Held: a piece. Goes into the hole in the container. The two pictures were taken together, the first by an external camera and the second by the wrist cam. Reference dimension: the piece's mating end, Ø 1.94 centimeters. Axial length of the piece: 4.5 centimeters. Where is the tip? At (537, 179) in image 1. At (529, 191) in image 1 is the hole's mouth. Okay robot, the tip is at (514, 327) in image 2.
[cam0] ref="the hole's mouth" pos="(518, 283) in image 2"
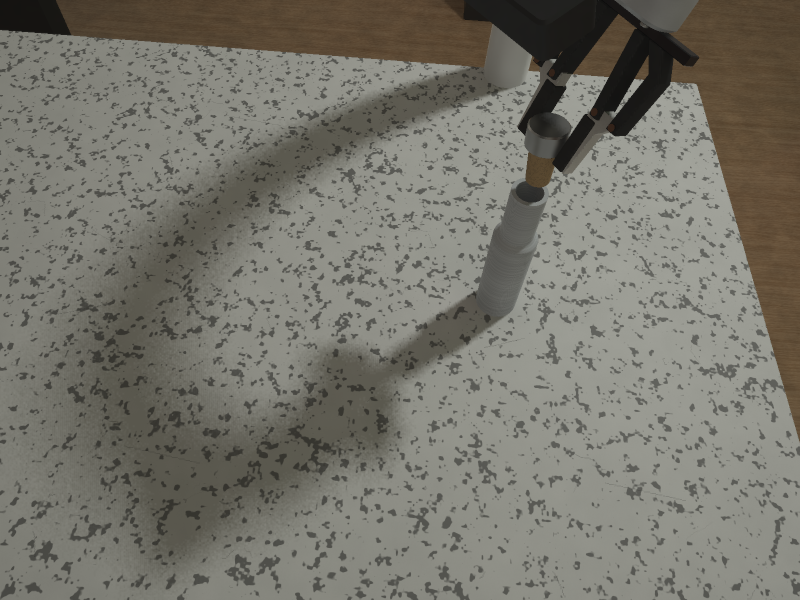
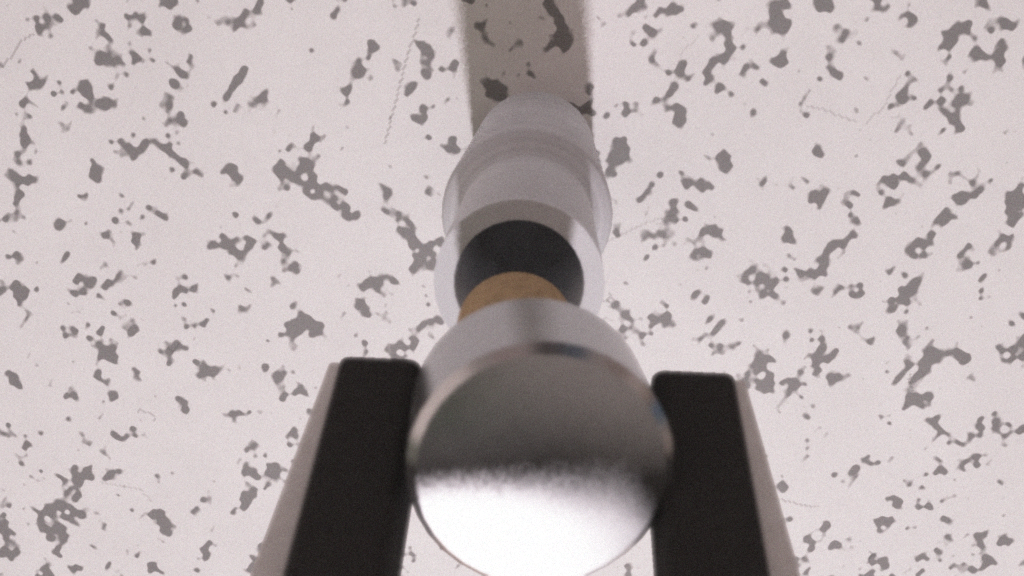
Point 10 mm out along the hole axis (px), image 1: (533, 181)
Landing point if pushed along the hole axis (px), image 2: (517, 305)
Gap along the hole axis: 0.0109 m

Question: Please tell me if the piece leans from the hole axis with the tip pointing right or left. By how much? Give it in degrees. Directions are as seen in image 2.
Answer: Left, 6°
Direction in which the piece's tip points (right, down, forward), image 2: [-0.06, -0.29, 0.96]

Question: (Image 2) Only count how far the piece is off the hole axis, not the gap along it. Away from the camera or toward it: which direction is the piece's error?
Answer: Away from the camera.

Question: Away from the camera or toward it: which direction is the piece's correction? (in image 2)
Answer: Toward the camera.
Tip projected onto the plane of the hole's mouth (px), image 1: (534, 189)
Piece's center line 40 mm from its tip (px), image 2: (537, 451)
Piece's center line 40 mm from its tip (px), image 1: (548, 130)
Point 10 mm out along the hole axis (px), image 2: (516, 302)

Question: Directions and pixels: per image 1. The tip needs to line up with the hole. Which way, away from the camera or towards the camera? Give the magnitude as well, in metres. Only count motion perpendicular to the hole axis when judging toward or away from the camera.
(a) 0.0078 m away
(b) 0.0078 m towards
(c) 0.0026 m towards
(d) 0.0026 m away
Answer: c

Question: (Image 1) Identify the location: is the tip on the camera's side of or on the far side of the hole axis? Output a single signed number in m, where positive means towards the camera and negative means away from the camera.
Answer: -0.0026
